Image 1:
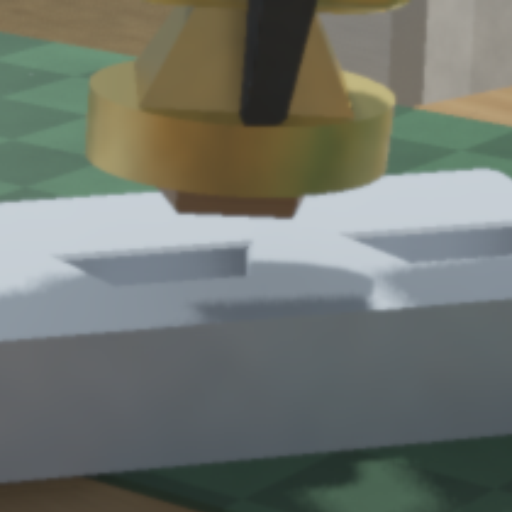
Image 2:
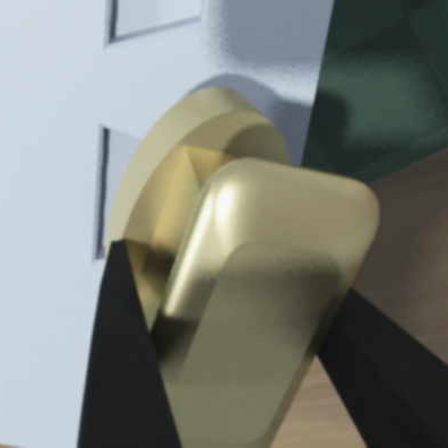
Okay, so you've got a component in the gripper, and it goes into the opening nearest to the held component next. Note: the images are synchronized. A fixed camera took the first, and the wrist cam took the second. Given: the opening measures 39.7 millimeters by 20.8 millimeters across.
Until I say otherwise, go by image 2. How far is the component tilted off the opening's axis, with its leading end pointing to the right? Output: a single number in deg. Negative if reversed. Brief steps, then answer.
Leading end at [175, 195]
50 mm back along its center line: [246, 345]
If it were straight, that would be at [181, 347]
The difference has a component of 65.3 px to the right
At about 6.67 px/mm, that's 65.3 / 6.67 = 9.8 mm
Its tail end leans asin(9.8 / 50) = 11° that way, so its leading end points to the left
=> -11
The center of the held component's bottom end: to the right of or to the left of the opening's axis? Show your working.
Leading end at [175, 195], opening at [139, 202]
Gap along the axis ≈ 14.6 mm
Pushed straight in, it lands at [173, 167]
Its miss has a component of 34.2 px to the right
Scale that way ≈ 4.0 px/mm
Offset = 34.2 / 4.0 = 8.6 mm
=> Right
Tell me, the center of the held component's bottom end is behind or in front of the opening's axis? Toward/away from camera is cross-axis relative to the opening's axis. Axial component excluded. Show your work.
Image 2: leading end at [175, 195], opening at [139, 202]
Image 1: leading end at [232, 197], opening at [167, 263]
Let g be the gap along the axis, d the offset away from image 2's camera, and s the offset to the right in image 2
s ≈ 8.6 mm
In image 2 it looks -2.2 mm out along the axis: 0.48 g + 0.88 d - 0.05 s = -2.2
In image 1 it looks 12.6 mm out along the axis: 0.96 g - 0.1 d - 0.28 s = 12.6
Solving: g = 14.6 mm, d = -10.0 mm
=> In front
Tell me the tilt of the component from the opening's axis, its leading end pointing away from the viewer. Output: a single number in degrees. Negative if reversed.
0
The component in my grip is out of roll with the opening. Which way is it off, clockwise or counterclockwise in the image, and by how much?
Clockwise, by 12°.
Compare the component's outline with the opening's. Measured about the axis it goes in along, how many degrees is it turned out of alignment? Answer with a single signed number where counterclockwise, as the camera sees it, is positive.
-12 degrees
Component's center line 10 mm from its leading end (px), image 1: [236, 150]
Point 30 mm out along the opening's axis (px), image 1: [168, 112]
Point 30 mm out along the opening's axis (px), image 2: [134, 269]
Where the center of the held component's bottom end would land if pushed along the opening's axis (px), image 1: [230, 271]
